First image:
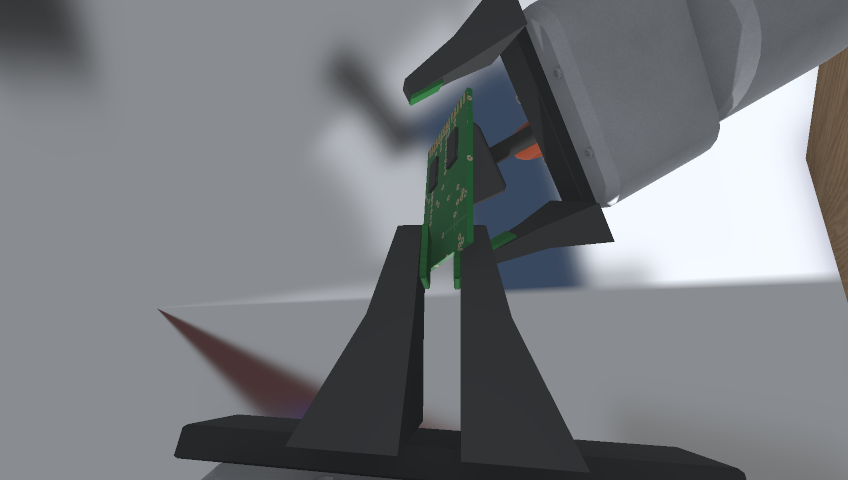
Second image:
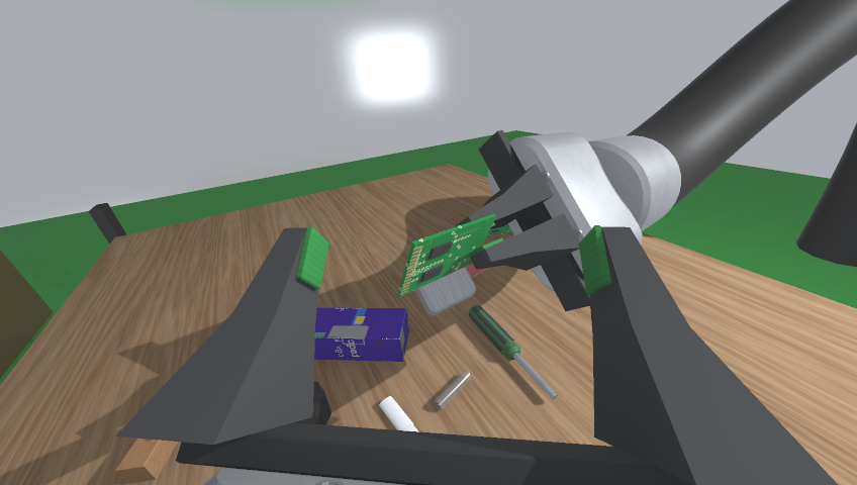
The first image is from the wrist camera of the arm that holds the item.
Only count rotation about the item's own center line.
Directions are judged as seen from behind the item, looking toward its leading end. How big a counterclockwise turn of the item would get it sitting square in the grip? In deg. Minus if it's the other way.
26

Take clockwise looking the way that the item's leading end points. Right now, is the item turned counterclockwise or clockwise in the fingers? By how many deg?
clockwise, 26°

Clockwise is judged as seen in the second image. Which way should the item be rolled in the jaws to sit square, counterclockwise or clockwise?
clockwise
